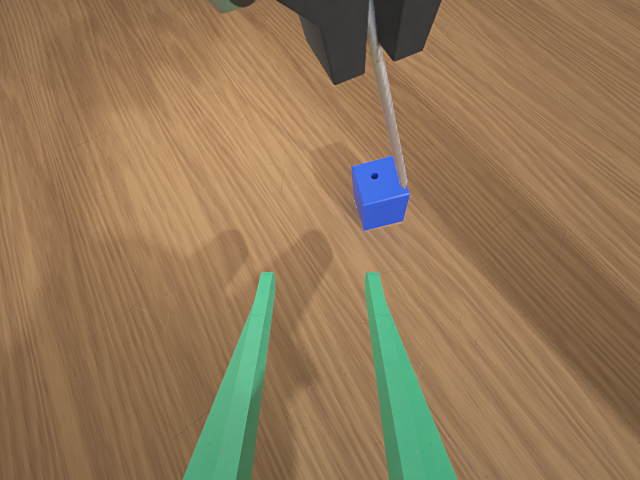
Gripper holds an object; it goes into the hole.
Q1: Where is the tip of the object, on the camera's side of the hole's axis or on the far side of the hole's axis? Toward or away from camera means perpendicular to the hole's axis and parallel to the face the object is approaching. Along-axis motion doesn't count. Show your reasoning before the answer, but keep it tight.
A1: Tip at [404, 188], hole at [374, 176]
Gap along the axis ≈ 16.8 mm
Pushed straight in, it lands at [400, 209]
Its miss has a component of 31.3 px towards the camera
Scale that way ≈ 2.02 px/mm
Offset = 31.3 / 2.02 = 15.5 mm
Answer: camera's side
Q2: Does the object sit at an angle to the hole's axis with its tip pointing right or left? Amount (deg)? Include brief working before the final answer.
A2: Tip at [404, 188]
50 mm back along its center line: [379, 70]
If it were straight, that would be at [431, 68]
The difference has a component of 51.5 px left
At about 4.62 px/mm, that's 51.5 / 4.62 = 11.1 mm
Its back end leans asin(11.1 / 50) = 13° that way, so its tip points right
Answer: right, 13°
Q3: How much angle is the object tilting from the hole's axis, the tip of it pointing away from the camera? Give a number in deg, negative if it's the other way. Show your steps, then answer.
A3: If it were straight, the object would be seen about 32° from end-on
It's seen about 33° from end-on
Its back end leans 33 - 32 = 1° away from the camera, so its tip points towards the camera
Answer: -1
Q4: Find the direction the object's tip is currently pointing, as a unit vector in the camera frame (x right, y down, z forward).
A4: [0.35, 0.40, 0.85]
